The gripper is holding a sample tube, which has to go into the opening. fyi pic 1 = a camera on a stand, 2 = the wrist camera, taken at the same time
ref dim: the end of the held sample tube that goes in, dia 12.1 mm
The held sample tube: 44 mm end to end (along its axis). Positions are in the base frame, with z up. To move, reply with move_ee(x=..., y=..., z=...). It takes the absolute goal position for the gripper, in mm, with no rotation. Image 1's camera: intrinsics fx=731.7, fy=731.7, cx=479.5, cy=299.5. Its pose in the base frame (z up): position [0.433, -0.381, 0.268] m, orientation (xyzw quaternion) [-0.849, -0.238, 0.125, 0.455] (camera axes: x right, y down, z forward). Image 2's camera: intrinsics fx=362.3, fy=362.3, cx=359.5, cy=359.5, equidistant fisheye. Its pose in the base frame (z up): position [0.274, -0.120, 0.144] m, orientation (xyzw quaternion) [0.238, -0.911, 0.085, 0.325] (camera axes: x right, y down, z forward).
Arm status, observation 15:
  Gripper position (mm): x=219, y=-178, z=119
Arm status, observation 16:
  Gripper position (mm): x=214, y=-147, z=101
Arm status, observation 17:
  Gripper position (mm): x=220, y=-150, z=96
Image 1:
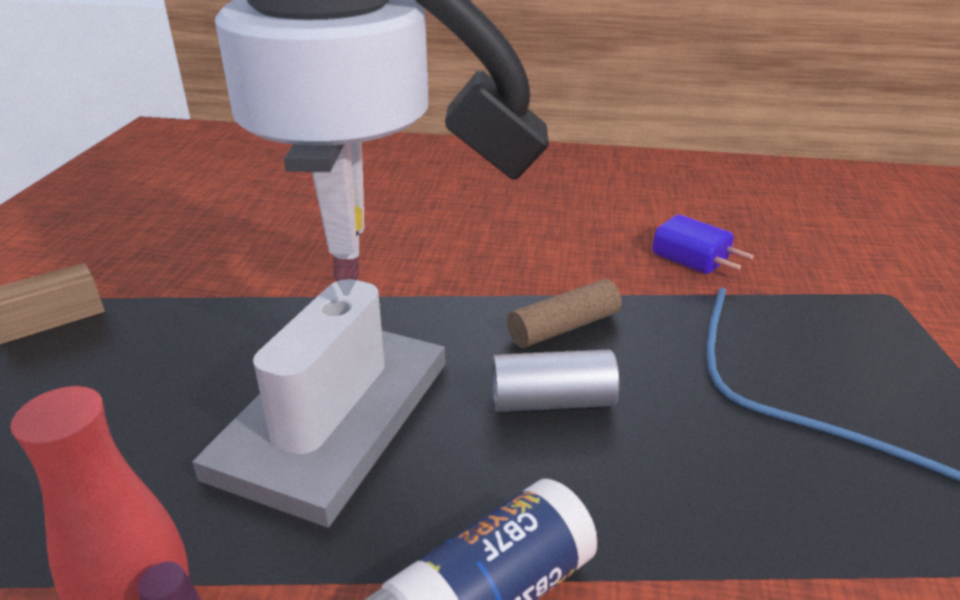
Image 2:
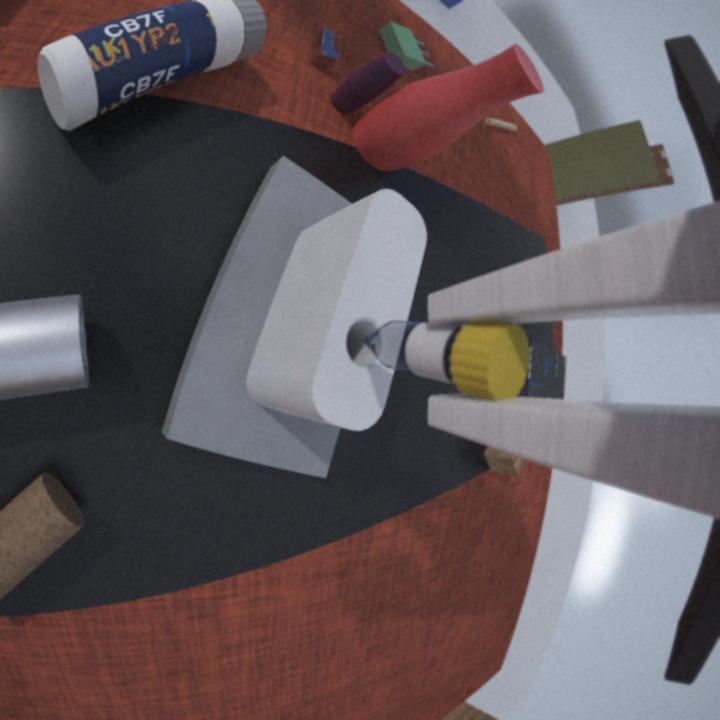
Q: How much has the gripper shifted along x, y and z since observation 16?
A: x=6, y=-3, z=-5
